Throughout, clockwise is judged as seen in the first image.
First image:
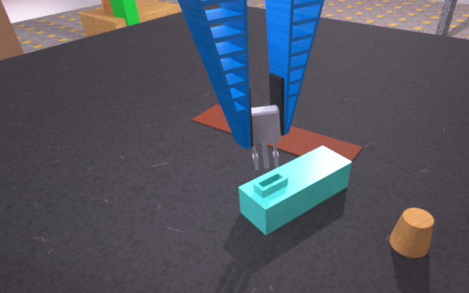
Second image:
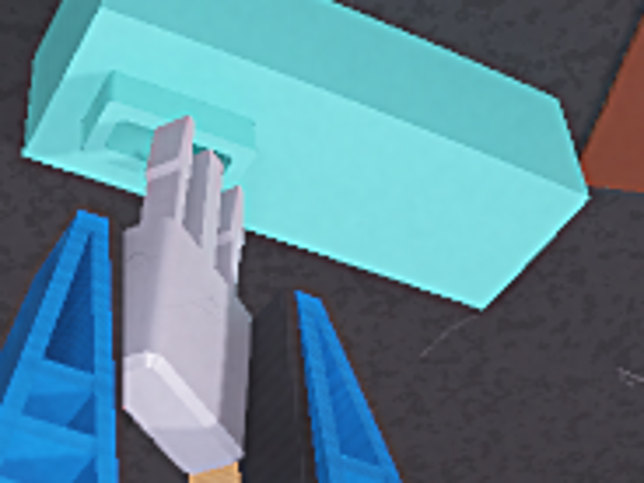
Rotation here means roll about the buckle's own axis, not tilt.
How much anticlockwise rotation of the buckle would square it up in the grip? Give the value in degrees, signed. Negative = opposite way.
31

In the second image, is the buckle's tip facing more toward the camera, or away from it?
Away
